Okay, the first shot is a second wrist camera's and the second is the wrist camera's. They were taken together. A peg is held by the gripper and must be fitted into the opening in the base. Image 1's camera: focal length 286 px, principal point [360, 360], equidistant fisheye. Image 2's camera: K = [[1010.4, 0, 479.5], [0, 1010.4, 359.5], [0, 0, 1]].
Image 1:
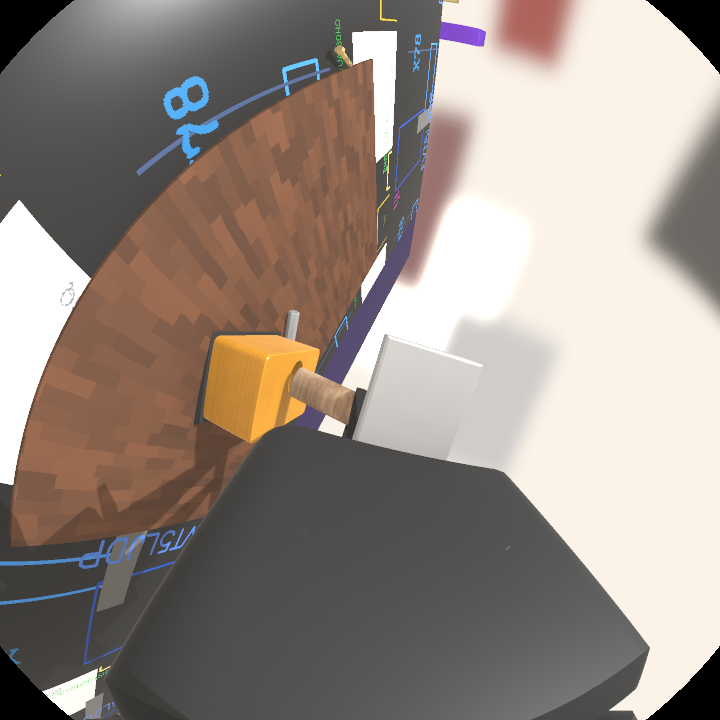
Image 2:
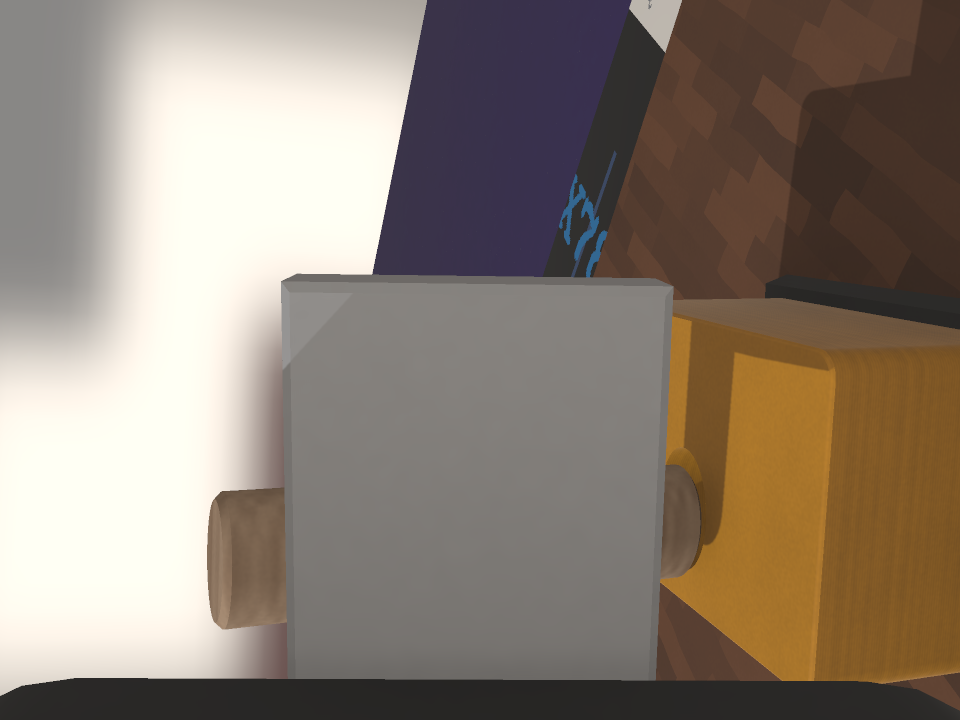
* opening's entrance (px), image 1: [295, 377]
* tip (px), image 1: [296, 381]
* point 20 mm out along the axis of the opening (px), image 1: [320, 386]
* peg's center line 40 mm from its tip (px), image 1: [346, 406]
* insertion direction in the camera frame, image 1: [-0.93, -0.31, 0.20]
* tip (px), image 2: [679, 520]
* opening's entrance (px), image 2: [682, 508]
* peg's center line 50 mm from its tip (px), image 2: [439, 541]
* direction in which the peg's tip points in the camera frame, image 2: [0.91, -0.01, 0.42]
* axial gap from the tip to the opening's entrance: 4.7 mm
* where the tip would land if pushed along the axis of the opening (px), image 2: [701, 518]
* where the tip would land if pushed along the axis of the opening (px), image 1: [290, 379]

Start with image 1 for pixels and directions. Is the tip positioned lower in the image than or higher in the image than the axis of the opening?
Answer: lower

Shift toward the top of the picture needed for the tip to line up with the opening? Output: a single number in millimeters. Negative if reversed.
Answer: 2.6

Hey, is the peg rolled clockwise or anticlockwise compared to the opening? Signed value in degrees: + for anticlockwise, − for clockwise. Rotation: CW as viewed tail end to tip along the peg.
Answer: 0.0

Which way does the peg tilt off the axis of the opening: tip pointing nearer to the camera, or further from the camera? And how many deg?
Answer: further, 6.7 degrees

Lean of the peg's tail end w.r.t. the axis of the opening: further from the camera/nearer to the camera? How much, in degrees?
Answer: nearer, 6.7 degrees

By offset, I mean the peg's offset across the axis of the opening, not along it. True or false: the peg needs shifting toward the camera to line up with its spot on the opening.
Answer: False

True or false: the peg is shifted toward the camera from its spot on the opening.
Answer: True

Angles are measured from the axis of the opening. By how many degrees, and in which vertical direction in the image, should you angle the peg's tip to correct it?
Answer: 5.0° down

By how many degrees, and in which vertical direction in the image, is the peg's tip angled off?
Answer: 5.0° up

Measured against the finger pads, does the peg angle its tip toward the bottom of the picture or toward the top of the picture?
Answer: up

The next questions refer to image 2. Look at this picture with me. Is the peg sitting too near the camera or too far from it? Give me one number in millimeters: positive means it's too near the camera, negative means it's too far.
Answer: +7.4 mm

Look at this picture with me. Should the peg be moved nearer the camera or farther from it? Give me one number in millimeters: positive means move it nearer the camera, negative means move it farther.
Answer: -7.4 mm
